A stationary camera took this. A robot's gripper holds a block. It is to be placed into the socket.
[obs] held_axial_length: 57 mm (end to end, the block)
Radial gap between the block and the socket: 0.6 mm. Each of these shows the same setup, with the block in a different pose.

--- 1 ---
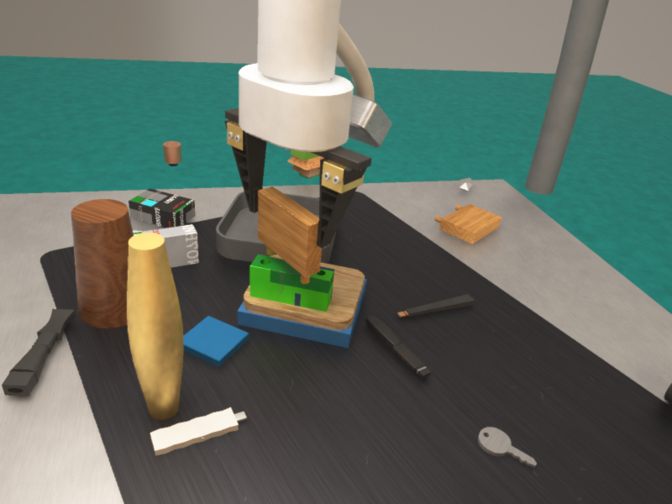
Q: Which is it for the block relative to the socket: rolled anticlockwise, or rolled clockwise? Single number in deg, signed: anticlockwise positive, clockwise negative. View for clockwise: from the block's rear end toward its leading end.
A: -37.6
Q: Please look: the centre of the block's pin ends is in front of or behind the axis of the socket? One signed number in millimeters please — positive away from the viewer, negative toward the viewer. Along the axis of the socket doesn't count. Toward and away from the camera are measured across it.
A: -4.8
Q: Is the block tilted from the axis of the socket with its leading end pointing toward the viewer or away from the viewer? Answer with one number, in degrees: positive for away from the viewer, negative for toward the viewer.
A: 1.7
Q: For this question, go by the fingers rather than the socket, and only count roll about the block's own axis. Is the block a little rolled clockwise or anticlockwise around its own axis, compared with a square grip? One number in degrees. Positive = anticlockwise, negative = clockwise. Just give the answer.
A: -10.0
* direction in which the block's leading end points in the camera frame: [-0.08, 0.84, 0.54]

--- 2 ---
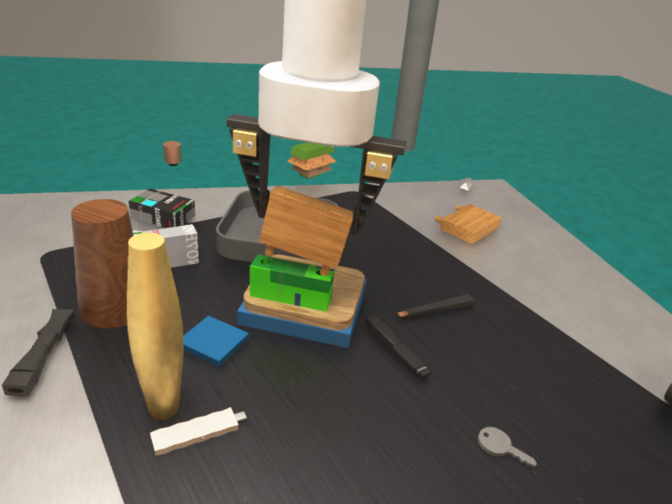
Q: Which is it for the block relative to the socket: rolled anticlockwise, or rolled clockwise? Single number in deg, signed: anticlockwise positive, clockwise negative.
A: 0.0
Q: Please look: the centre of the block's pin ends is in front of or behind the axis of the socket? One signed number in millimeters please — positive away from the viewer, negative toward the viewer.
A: -4.2
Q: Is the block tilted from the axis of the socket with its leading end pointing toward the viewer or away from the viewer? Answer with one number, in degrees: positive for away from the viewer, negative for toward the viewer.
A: -1.7
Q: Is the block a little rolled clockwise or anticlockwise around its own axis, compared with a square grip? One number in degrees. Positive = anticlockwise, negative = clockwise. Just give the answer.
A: 0.4
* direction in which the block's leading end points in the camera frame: [-0.27, 0.84, 0.47]

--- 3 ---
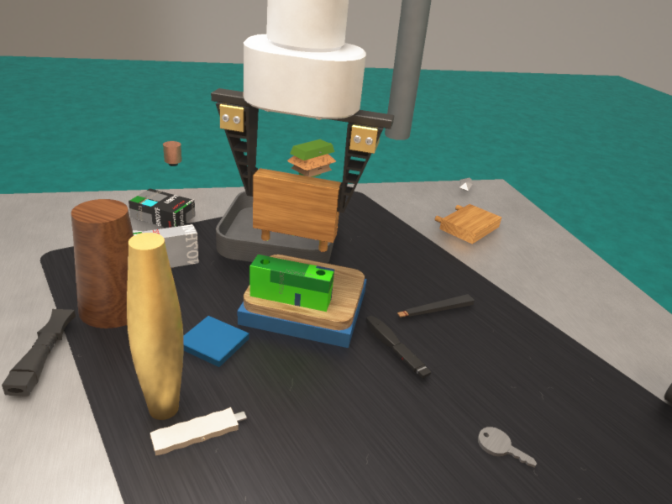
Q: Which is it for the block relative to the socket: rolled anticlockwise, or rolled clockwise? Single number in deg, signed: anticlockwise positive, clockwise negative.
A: 0.0
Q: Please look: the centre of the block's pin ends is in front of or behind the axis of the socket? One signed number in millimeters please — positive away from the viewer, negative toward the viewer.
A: 0.0
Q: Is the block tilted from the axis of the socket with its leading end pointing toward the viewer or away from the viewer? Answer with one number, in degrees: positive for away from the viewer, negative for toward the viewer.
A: 0.0
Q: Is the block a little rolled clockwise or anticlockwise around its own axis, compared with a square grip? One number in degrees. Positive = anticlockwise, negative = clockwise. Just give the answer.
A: 0.0
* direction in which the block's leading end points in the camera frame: [-0.09, 0.85, 0.51]

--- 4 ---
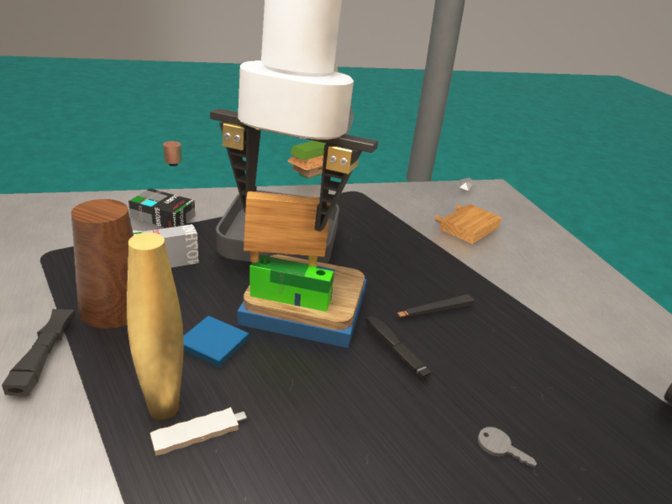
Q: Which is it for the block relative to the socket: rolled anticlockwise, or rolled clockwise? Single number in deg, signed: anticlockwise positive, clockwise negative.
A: 15.8
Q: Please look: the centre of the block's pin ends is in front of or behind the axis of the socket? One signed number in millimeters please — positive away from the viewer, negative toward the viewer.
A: 3.2
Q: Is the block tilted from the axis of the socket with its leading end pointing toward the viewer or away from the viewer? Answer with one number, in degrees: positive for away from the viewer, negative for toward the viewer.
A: -4.9
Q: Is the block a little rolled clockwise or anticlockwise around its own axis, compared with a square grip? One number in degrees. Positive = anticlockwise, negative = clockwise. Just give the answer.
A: 22.6
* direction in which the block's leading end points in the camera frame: [-0.12, 0.89, 0.44]

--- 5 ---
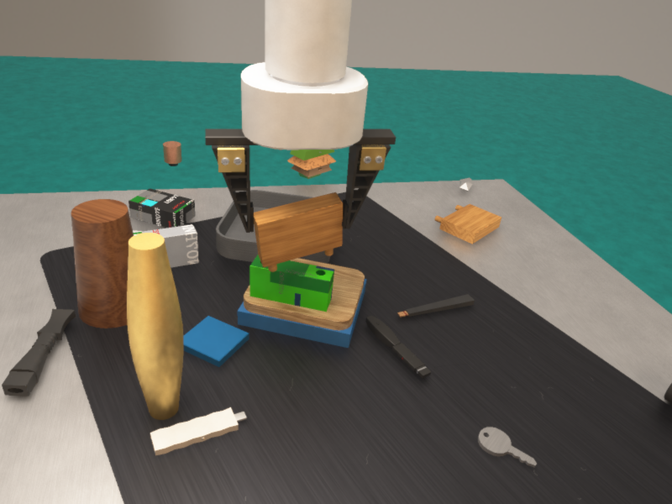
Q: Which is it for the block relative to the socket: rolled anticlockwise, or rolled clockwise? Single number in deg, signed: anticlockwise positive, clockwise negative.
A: 34.2
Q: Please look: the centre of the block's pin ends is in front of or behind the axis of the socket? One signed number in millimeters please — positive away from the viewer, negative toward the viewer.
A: -5.2
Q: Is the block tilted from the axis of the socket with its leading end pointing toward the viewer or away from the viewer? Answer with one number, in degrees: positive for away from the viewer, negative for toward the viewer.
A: 15.0
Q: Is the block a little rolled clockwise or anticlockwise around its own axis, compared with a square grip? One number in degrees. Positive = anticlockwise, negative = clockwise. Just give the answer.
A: 11.6
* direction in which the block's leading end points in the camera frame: [-0.01, 0.69, 0.72]

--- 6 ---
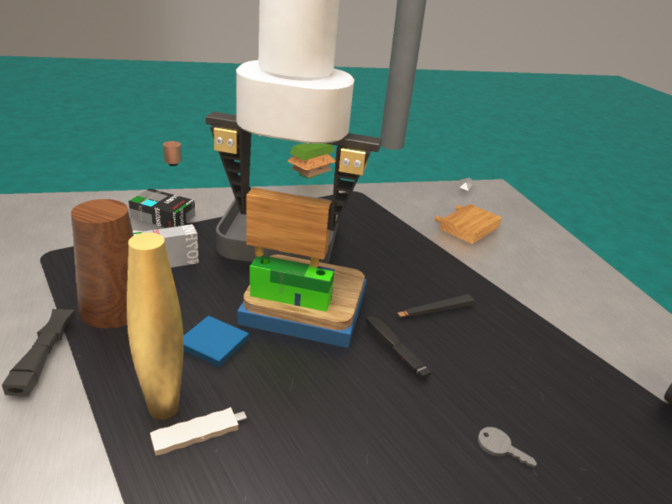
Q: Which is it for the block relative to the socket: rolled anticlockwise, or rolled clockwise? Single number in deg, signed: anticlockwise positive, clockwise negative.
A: 0.0
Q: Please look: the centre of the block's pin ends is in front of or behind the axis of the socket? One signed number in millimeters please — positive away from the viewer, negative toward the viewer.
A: 5.8
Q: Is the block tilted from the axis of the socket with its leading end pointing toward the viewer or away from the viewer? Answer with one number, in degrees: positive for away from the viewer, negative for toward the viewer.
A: 0.0
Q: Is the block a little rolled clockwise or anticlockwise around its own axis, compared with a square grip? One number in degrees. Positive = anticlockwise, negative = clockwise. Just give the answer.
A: 0.0
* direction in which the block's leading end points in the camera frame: [-0.09, 0.85, 0.51]

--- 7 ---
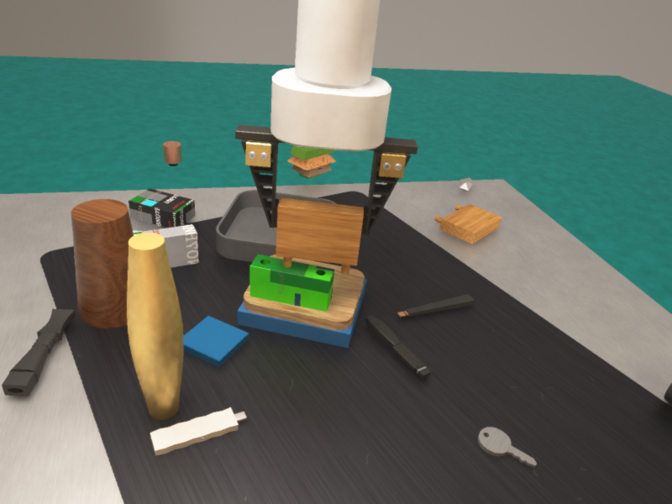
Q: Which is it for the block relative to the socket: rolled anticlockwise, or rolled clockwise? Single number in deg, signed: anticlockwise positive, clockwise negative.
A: 7.8
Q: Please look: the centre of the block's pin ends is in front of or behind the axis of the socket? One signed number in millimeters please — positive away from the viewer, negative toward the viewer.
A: -3.1
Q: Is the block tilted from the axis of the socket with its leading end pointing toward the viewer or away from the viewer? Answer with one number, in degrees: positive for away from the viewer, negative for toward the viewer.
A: 0.0
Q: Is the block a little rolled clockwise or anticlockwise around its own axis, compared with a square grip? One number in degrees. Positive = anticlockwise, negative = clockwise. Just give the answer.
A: -4.7
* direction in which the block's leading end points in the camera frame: [-0.09, 0.85, 0.51]

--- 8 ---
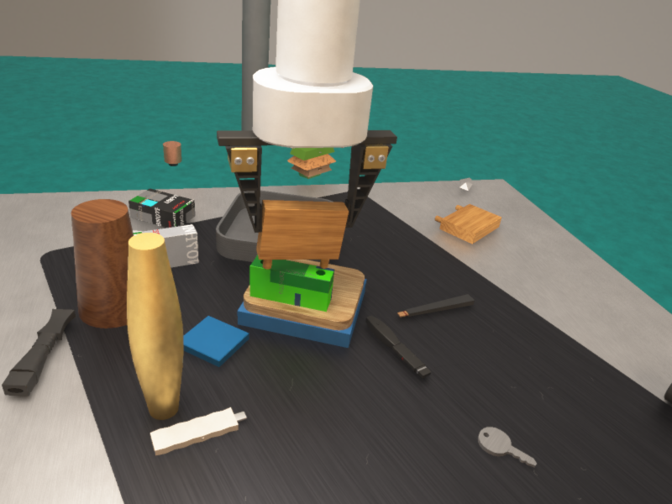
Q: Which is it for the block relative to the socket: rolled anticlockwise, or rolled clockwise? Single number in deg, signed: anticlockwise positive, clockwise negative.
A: 27.8
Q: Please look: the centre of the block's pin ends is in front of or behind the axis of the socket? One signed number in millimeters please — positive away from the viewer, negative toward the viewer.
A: -2.9
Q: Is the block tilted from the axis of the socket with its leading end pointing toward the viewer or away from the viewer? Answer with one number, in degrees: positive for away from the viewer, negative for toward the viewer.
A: 1.5
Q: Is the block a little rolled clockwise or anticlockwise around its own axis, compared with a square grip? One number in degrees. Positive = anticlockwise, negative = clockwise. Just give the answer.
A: -0.1
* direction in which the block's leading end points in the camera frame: [-0.18, 0.83, 0.53]
